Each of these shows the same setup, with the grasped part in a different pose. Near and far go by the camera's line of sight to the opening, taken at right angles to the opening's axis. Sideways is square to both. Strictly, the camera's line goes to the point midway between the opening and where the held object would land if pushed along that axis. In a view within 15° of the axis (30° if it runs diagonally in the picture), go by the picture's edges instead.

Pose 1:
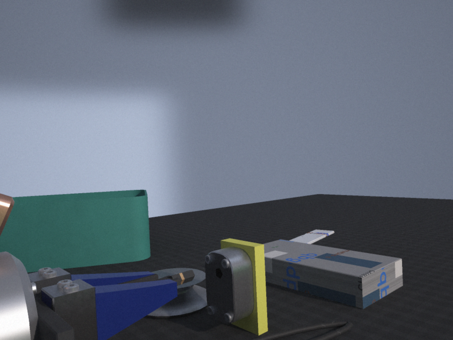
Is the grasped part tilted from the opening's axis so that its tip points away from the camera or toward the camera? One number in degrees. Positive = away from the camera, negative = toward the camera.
6

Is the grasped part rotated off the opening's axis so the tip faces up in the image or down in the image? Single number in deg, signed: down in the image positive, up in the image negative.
-1

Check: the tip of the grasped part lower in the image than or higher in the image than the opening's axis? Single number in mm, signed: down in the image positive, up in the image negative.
-3.7

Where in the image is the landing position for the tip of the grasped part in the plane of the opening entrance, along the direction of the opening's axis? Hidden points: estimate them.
x=213, y=268

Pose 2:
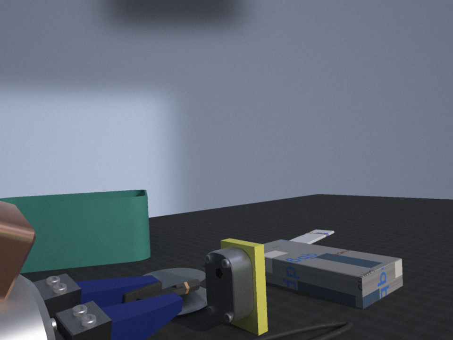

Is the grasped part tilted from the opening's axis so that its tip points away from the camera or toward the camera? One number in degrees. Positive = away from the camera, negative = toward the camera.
0

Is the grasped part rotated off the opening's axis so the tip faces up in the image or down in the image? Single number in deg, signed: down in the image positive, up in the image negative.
0

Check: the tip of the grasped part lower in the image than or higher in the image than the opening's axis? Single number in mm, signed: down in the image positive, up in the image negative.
2.2

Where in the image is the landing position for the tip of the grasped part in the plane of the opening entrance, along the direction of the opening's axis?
x=216, y=277

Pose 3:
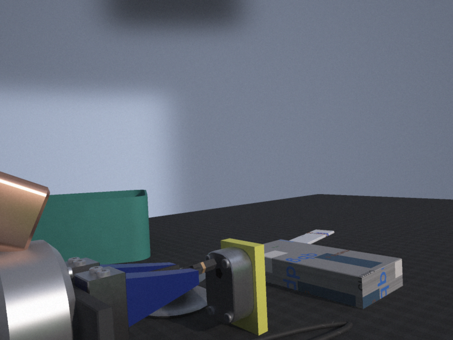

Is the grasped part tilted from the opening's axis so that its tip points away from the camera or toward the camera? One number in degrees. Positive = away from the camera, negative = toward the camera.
-4

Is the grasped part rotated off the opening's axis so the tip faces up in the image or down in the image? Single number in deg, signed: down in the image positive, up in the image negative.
-4

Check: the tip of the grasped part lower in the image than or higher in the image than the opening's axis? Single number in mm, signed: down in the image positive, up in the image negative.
-6.7

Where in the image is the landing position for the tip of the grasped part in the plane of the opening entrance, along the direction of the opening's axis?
x=217, y=261

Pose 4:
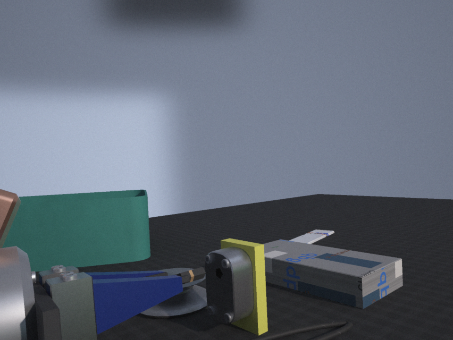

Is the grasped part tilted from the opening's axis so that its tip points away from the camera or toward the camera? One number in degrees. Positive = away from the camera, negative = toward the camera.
-3

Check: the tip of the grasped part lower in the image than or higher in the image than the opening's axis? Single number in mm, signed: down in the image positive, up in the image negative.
-3.2

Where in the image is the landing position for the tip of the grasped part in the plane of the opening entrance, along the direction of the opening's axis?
x=219, y=267
